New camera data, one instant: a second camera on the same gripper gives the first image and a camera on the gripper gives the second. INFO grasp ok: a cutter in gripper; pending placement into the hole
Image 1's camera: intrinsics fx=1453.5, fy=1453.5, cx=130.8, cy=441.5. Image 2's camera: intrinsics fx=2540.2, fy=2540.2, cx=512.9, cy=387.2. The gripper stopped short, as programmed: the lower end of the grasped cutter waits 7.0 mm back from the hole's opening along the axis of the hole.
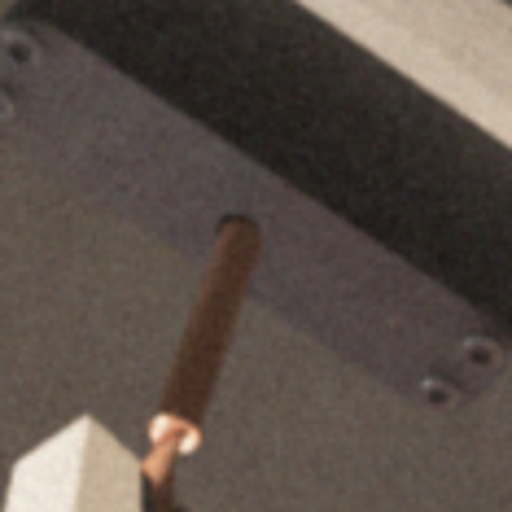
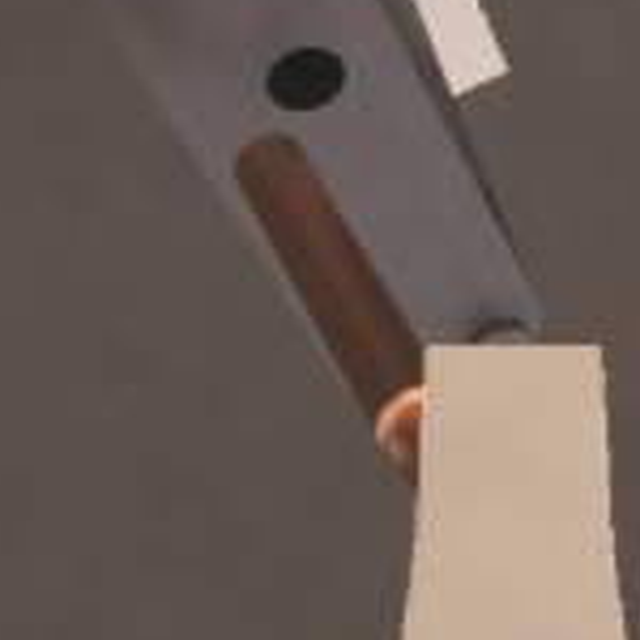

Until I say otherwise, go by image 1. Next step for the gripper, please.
Tilt the cutter's rear end 4 degrees to the left and 9 degrees toward the viewer, pivoting on its leading end. Move the cutter 0.6 mm to the left and 5.5 mm away from the viewer. Then push it straight in.
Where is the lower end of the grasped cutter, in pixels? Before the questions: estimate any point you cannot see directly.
(243, 233)
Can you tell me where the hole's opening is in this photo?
(238, 234)
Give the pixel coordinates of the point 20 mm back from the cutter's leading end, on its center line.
(208, 334)
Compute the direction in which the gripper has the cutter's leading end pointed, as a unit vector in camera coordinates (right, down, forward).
[0.28, -0.76, 0.58]
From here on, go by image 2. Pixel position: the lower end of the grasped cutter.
(267, 161)
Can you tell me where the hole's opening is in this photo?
(305, 79)
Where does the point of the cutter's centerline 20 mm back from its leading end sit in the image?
(342, 291)
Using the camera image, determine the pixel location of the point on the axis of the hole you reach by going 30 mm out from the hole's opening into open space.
(388, 317)
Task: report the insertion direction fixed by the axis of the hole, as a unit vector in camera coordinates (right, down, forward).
[-0.27, -0.70, 0.66]
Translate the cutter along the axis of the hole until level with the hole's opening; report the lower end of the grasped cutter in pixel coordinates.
(250, 109)
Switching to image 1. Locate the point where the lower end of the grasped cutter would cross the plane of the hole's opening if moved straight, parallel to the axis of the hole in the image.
(255, 208)
